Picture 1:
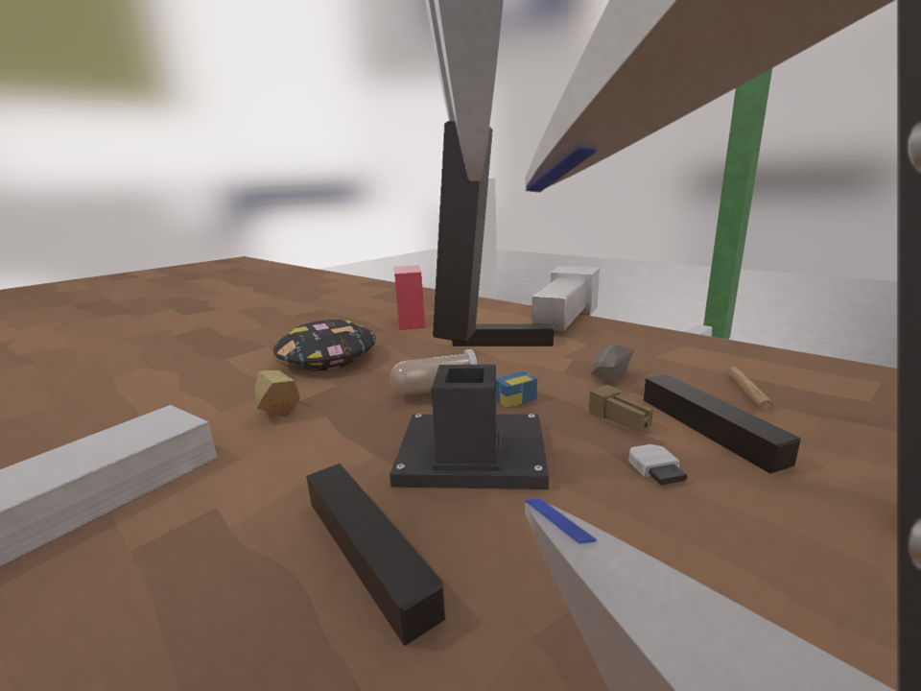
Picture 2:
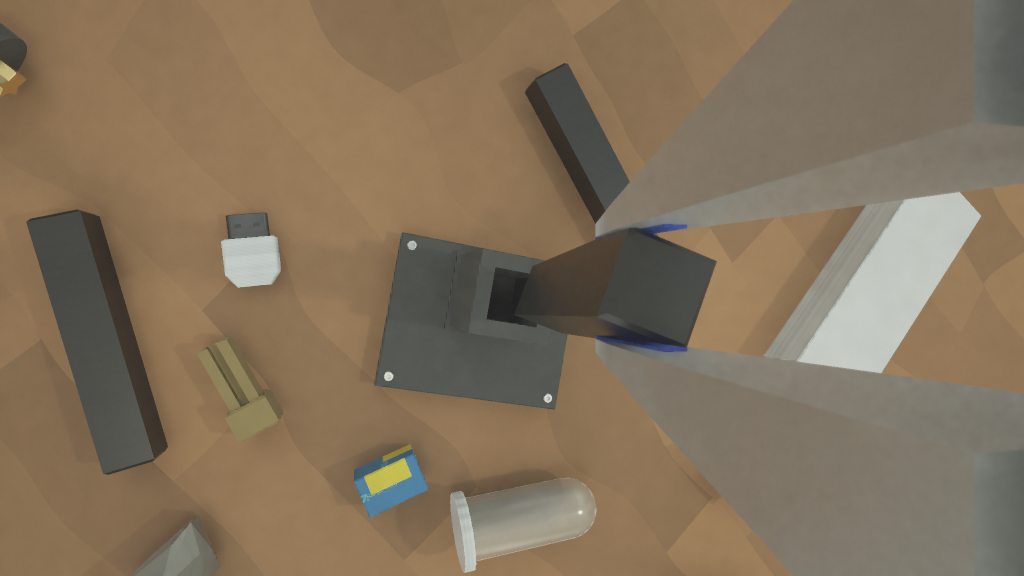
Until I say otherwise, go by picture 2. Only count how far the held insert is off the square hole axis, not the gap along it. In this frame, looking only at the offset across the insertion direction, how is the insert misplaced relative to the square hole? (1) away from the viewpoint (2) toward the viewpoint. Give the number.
1
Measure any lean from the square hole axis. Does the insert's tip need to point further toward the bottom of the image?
No
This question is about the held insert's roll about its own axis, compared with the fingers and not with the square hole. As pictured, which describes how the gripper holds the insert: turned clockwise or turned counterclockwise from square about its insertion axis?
It's held turned clockwise from square.
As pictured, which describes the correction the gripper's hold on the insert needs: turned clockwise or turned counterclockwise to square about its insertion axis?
It needs to be turned counterclockwise.
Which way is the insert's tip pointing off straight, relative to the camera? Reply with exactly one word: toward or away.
away
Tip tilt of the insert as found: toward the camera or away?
As found, the tip is tilted 6° away from the camera.
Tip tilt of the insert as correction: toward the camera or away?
As correction, the tip should be tilted 6° toward the camera.
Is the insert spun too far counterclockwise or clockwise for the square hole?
Clockwise
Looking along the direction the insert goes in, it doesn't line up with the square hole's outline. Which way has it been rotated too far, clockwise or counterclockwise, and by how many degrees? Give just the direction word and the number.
clockwise 11
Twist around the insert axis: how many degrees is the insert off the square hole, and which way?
11°, clockwise
